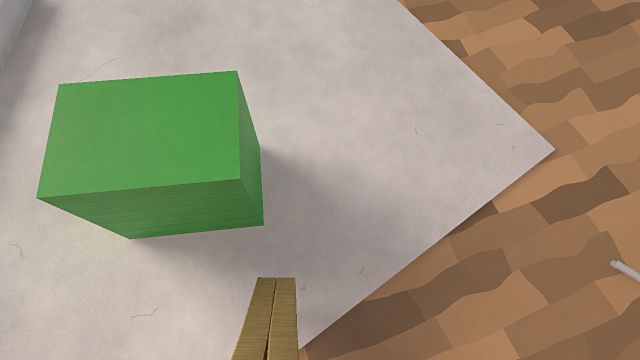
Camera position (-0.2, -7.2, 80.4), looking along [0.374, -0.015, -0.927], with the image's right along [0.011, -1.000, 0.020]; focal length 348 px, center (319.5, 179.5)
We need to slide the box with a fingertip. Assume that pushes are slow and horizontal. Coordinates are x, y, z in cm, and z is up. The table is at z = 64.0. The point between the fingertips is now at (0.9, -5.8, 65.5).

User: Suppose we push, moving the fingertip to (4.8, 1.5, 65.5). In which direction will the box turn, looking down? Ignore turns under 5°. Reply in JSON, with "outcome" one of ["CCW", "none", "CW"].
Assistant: {"outcome": "CW"}

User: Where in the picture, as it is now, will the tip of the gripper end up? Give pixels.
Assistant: (117, 197)
